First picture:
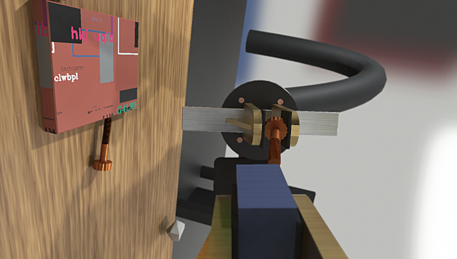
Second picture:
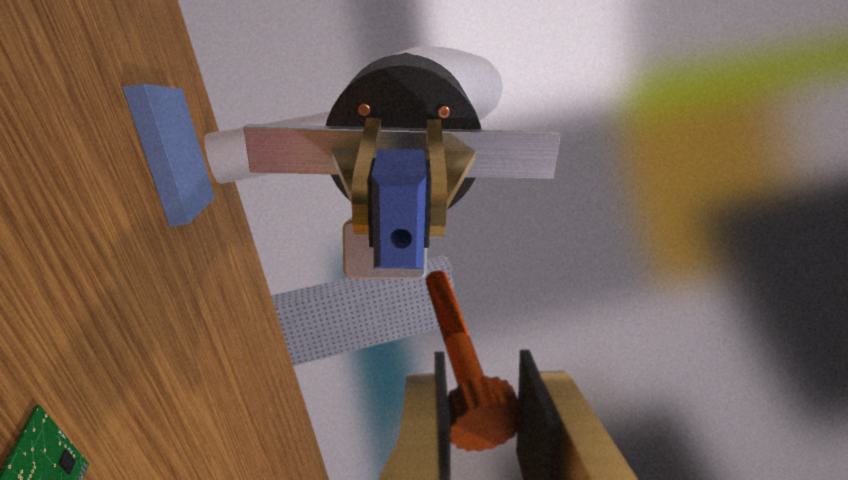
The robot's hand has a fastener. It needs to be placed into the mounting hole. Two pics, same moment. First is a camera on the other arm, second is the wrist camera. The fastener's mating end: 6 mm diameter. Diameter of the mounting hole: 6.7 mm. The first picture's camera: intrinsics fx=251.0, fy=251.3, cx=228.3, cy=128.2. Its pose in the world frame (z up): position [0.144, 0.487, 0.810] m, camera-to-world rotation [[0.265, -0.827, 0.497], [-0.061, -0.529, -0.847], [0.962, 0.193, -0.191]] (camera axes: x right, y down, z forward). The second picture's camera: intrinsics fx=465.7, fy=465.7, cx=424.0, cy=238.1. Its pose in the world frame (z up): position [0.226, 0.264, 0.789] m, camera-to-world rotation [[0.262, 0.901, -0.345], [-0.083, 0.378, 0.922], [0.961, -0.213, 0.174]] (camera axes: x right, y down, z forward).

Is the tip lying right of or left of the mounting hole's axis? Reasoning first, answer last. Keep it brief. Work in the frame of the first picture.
Tip at x=274, y=164, mounting hole at x=258, y=189
Gap along the axis ≈ 21.3 mm
Pushed straight in, it lands at x=283, y=188
Its miss has a component of 24.5 px right
Scale that way ≈ 2.62 px/mm
Offset = 24.5 / 2.62 = 9.4 mm
Answer: Right
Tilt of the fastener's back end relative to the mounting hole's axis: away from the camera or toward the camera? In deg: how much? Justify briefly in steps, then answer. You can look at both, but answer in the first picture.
Tip at x=274, y=164
30 mm back along its center line: x=275, y=136
If it were straight, that would be at x=265, y=141
The difference has a component of 3.0 px toward the camera
At about 1.63 px/mm, that's 3.0 / 1.63 = 1.8 mm
Its back end leans asin(1.8 / 30) = 3° that way, so its tip points away from the camera
Answer: 3° toward
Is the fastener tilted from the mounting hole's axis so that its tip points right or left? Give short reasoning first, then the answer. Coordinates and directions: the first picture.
Tip at x=274, y=164
30 mm back along its center line: x=275, y=136
If it were straight, that would be at x=265, y=141
The difference has a component of 10.5 px right
At about 1.75 px/mm, that's 10.5 / 1.75 = 6.0 mm
Its back end leans asin(6.0 / 30) = 12° that way, so its tip points left
Answer: Left
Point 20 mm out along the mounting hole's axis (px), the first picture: x=253, y=166
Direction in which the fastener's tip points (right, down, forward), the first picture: [-0.18, 0.40, -0.90]
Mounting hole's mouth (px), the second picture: x=401, y=238
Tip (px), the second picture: x=436, y=278
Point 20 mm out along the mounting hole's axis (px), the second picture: x=399, y=273
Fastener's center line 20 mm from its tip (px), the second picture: x=455, y=334
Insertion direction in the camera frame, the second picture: [-0.02, -0.45, 0.89]
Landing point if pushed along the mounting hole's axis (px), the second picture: x=433, y=240
